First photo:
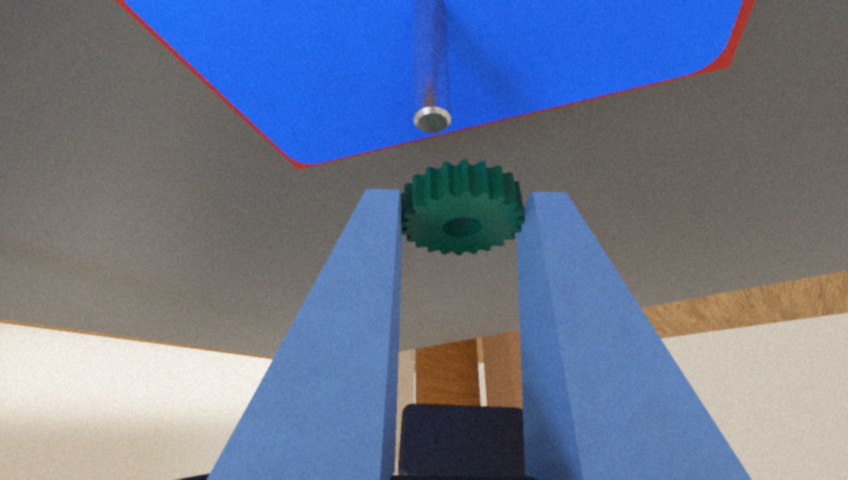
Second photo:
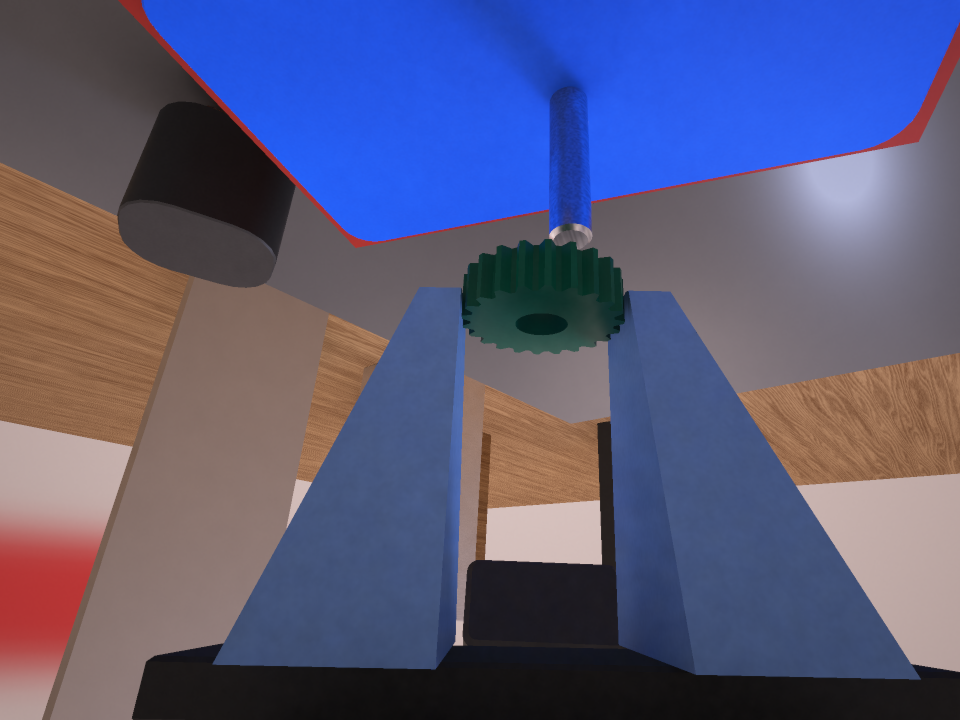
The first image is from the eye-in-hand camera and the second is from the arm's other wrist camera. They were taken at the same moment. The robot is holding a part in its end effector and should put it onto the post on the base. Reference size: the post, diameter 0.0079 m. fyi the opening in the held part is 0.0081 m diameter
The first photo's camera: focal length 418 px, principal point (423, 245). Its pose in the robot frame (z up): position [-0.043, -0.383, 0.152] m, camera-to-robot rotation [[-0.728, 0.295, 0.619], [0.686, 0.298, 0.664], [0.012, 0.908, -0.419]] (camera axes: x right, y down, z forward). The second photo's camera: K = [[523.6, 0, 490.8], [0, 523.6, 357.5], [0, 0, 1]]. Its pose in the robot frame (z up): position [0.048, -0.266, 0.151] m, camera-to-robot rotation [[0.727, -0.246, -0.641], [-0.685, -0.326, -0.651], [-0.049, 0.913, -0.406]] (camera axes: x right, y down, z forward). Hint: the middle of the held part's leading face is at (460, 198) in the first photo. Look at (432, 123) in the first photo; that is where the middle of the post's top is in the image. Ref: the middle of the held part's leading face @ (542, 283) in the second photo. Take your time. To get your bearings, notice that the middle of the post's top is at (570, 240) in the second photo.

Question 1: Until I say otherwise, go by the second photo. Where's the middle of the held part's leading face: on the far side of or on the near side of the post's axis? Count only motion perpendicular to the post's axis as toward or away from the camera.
near side

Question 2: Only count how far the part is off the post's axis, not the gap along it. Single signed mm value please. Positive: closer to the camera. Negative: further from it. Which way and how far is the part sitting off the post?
8

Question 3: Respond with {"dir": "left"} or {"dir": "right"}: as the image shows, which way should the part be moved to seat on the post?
{"dir": "right"}

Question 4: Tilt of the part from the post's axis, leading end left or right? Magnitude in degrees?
0°

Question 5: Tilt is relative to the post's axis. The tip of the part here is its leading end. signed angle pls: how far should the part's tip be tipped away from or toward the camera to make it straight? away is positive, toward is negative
+3°

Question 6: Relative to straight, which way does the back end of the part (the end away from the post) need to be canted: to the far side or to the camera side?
Camera side
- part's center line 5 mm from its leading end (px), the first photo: (461, 218)
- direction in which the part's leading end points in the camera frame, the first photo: [-0.01, -0.88, 0.47]
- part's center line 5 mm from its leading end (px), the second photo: (541, 311)
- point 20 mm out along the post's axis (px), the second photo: (572, 339)
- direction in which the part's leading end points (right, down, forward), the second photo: [0.05, -0.93, 0.36]
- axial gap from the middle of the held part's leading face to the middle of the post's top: 14 mm
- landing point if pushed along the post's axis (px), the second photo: (542, 214)
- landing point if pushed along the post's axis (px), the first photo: (457, 144)
